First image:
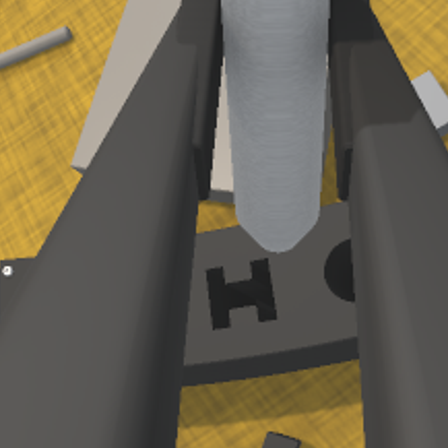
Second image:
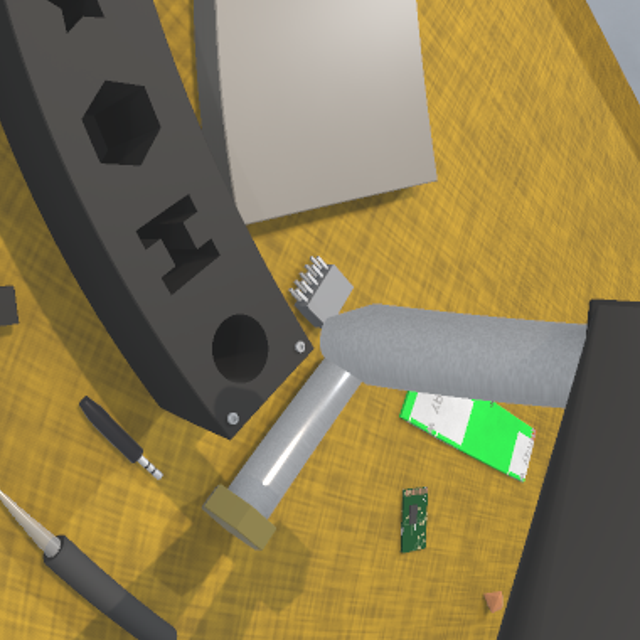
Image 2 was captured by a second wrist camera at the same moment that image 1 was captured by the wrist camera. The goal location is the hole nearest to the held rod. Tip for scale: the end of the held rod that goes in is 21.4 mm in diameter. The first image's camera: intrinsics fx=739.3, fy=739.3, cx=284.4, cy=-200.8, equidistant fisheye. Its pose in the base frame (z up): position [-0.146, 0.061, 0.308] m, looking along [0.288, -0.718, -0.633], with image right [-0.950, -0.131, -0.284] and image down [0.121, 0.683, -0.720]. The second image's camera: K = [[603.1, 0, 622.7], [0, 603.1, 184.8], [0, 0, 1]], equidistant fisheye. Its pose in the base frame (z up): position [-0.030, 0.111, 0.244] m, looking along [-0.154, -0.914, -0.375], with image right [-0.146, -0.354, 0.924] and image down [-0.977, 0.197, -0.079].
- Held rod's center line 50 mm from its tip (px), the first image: [276, 112]
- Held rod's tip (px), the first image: [277, 235]
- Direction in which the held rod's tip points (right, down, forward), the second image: [-1.00, -0.07, -0.03]

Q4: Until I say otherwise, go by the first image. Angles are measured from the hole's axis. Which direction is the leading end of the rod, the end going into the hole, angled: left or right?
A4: left

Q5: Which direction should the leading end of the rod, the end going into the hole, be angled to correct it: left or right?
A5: right
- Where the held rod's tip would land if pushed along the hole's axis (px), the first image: [327, 274]
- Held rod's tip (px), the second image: [329, 337]
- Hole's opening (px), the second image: [241, 348]
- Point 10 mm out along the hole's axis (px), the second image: [256, 352]
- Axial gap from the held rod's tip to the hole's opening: 55.6 mm
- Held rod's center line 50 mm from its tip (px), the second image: [512, 361]

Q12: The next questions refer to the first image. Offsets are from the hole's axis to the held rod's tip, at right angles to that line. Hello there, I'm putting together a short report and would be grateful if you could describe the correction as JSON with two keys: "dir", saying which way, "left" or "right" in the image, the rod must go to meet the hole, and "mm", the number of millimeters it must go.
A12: {"dir": "right", "mm": 10.6}

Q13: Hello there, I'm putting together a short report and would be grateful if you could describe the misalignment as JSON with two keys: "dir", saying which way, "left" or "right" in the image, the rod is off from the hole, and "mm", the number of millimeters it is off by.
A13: {"dir": "left", "mm": 10.6}

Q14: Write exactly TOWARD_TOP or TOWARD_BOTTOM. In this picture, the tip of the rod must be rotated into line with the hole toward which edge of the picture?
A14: TOWARD_TOP

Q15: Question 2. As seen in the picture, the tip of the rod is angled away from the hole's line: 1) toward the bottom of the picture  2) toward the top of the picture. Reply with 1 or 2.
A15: 1
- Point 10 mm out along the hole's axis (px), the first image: [352, 263]
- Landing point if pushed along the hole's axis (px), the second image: [226, 322]
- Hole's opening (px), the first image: [358, 269]

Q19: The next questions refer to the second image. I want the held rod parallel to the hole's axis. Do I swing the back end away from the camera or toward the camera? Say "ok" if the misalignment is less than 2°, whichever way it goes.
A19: Toward

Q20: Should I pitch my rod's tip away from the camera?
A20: Yes.
